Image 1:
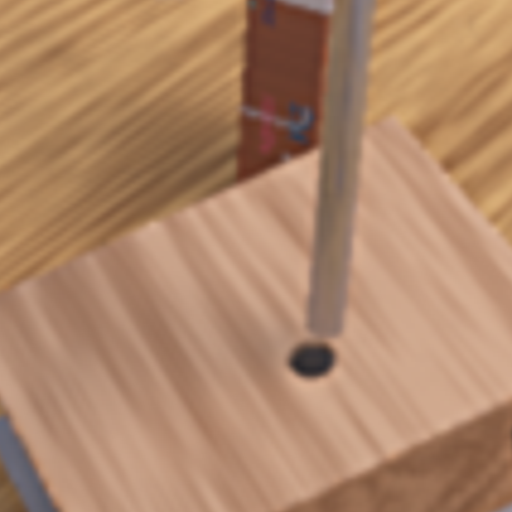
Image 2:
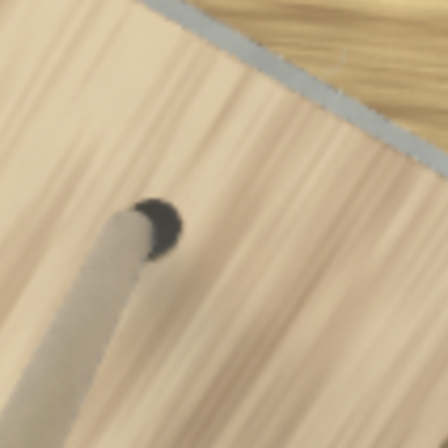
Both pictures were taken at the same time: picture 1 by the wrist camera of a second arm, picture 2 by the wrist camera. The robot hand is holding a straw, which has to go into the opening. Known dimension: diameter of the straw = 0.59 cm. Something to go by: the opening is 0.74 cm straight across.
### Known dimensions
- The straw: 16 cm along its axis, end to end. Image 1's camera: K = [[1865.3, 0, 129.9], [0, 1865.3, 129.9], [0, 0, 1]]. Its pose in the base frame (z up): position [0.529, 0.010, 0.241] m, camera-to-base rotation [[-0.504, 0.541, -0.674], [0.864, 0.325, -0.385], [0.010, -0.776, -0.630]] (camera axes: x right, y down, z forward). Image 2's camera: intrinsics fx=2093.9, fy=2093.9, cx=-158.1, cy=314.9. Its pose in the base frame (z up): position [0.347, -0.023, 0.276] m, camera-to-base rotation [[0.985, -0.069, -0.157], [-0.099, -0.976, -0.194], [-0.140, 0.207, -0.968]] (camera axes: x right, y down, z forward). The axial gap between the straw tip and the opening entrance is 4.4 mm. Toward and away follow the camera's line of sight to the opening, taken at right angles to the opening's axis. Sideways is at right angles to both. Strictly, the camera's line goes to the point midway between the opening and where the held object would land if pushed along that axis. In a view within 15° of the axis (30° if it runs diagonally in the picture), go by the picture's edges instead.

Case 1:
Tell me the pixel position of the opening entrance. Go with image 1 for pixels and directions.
(312, 359)
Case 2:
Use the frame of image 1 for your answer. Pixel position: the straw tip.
(325, 326)
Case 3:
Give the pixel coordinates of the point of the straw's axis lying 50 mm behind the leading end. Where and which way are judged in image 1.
(351, 33)
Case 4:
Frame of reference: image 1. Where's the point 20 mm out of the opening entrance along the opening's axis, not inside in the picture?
(299, 270)
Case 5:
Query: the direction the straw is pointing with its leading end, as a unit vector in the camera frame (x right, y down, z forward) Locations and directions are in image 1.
[-0.02, 0.85, 0.53]
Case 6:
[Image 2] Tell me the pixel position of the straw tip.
(128, 235)
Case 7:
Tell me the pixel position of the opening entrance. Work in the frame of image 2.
(151, 230)
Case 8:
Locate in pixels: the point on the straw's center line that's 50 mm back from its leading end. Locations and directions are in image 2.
(64, 364)
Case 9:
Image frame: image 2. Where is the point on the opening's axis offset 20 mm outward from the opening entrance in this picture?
(182, 279)
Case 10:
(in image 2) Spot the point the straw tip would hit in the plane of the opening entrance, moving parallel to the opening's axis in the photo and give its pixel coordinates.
(122, 224)
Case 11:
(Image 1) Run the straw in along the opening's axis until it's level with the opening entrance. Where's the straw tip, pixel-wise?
(327, 345)
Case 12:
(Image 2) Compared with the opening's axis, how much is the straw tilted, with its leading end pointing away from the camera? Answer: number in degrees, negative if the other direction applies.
+9
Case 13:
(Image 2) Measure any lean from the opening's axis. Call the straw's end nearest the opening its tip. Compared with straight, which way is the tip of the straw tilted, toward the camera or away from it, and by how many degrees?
Away from the camera, 9°
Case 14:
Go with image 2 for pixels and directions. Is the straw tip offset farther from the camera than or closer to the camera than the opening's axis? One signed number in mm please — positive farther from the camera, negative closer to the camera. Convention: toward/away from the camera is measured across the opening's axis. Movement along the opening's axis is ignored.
-2.3
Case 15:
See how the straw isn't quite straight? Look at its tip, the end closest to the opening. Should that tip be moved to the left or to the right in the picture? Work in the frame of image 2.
Left
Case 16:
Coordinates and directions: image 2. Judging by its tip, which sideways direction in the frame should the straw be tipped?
Left
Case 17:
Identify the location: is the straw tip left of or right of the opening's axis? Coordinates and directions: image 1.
right
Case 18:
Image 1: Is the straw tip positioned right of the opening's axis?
yes
